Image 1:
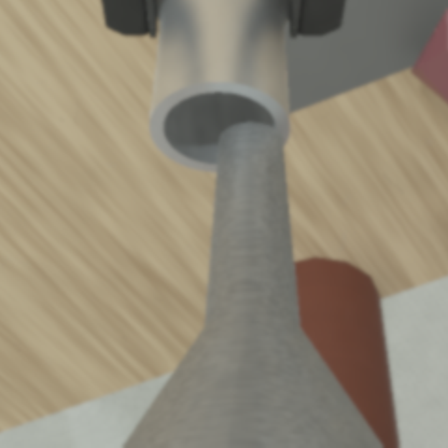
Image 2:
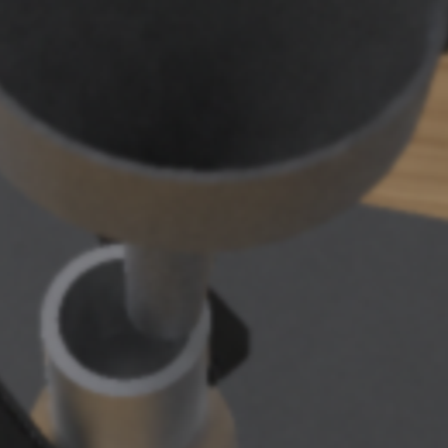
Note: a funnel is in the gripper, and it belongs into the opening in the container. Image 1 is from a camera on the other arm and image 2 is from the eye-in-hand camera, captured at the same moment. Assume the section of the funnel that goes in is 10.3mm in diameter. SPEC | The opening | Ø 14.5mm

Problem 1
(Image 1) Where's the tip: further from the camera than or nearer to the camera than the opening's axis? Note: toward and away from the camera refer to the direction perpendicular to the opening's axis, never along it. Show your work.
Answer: Image 1: tip at (251, 141), opening at (219, 129)
Image 2: tip at (165, 304), opening at (125, 317)
Let g be the gap along the axis, d the offset away from image 1's camera, and s the offset to the right in image 1
s ≈ 4.0 mm
In image 1 it looks 1.4 mm out along the axis: 0.77 g + 0.63 d - 0.02 s = 1.4
In image 2 it looks 1.2 mm out along the axis: 0.48 g - 0.69 d + 0.54 s = 1.2
Solving: g = 0.5 mm, d = 1.7 mm
Answer: Further
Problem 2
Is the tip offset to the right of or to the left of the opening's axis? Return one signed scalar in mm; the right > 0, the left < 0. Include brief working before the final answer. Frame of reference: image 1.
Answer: Tip at (251, 141), opening at (219, 129)
Gap along the axis ≈ 0.4 mm
Pushed straight in, it lands at (251, 139)
Its miss has a component of 31.4 px to the right
Scale that way ≈ 7.81 px/mm
Offset = 31.4 / 7.81 = 4.0 mm
Answer: 4.0
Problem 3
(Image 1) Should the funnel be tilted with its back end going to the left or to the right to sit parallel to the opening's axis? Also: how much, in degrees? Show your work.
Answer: Tip at (251, 141)
30 mm back along its center line: (252, 386)
If it were straight, that would be at (253, 379)
The difference has a component of 0.5 px to the left
At about 9.89 px/mm, that's 0.5 / 9.89 = 0.1 mm
Its back end leans asin(0.1 / 30) = 0° that way
Answer: 0°
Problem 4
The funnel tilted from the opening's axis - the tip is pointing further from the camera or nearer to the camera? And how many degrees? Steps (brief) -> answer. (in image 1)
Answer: Tip at (251, 141)
30 mm back along its center line: (252, 386)
If it were straight, that would be at (253, 379)
The difference has a component of 8.4 px further from the camera
At about 4.29 px/mm, that's 8.4 / 4.29 = 2.0 mm
Its back end leans asin(2.0 / 30) = 4° that way, so its tip points nearer to the camera
Answer: 4° nearer
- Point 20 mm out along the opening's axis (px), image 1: (215, 274)
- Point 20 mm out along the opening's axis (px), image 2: (121, 214)
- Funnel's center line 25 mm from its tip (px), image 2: (176, 182)
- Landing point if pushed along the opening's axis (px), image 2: (165, 306)
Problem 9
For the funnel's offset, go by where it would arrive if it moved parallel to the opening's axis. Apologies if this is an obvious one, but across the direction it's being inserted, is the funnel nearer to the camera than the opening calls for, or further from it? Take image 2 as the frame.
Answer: further
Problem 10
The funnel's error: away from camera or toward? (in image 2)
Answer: Away from the camera.
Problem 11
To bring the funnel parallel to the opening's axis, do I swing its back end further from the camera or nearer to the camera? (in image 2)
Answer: Further
